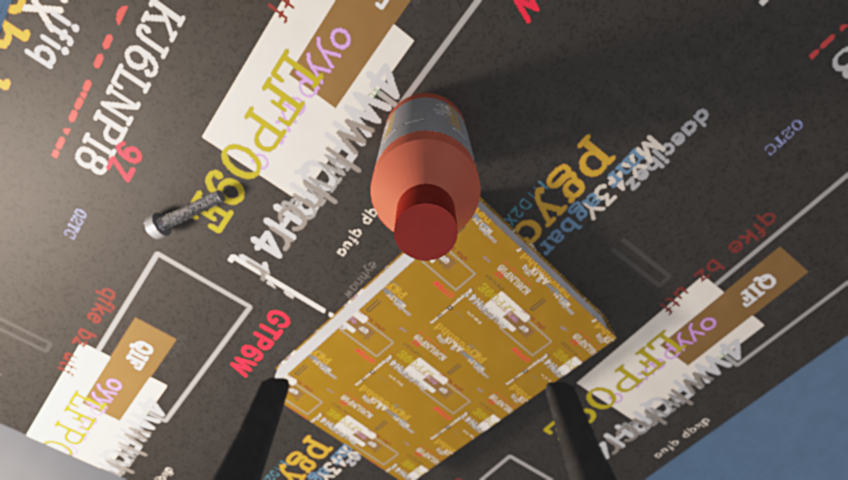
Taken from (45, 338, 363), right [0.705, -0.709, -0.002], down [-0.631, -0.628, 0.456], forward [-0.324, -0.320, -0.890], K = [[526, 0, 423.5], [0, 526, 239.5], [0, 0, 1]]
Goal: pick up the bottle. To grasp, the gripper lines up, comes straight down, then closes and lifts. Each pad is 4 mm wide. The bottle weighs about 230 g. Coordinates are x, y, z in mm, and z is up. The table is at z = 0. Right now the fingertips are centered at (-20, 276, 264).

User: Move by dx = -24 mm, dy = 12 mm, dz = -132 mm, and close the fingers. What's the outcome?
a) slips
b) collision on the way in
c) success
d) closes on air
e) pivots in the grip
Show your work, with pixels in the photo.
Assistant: Open fingertips: (302, 204) and (434, 206)
Their height above the table: 132 mm
Way in: a finger hits the bottle at (437, 225).
Answer: b

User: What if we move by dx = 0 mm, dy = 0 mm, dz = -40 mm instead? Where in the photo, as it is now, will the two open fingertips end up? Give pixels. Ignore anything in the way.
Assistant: (318, 294) and (519, 298)

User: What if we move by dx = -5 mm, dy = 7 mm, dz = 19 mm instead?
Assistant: (231, 439) and (526, 444)

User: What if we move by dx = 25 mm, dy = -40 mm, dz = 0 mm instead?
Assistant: (475, 413) and (722, 417)

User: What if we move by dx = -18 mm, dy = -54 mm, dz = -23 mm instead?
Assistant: (401, 453) and (593, 455)

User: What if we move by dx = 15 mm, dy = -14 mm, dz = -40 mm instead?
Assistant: (383, 292) and (585, 295)

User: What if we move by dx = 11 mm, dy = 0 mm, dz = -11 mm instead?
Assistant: (327, 329) and (571, 333)

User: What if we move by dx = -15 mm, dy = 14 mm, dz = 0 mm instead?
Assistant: (205, 384) and (461, 388)
